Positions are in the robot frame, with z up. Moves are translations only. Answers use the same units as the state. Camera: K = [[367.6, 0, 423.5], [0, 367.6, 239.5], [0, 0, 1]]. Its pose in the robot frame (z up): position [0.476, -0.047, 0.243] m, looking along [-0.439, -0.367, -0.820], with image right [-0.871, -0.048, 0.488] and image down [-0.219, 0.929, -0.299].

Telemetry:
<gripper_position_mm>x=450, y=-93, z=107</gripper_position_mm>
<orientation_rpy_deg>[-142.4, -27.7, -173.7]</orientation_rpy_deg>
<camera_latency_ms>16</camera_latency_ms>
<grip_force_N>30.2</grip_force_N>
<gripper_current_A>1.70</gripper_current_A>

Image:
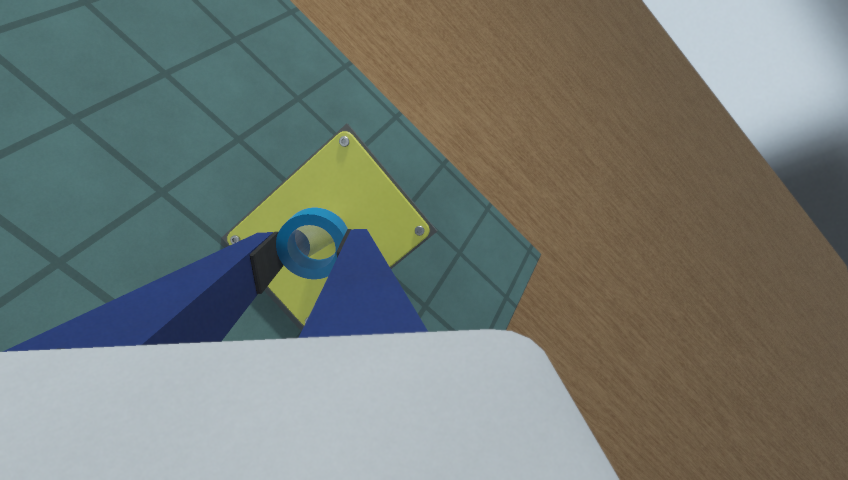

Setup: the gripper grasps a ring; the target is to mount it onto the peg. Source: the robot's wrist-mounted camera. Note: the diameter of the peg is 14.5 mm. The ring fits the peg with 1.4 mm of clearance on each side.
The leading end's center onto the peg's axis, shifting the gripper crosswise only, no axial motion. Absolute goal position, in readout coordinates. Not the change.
x=459, y=-89, z=99
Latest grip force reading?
30.2 N
